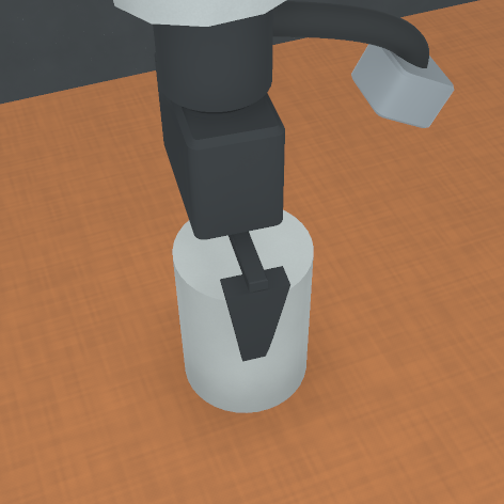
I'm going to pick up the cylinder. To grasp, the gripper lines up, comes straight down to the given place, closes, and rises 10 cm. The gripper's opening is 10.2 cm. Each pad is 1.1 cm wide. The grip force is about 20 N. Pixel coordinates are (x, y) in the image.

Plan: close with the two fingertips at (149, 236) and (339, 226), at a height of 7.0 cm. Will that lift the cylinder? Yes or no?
No
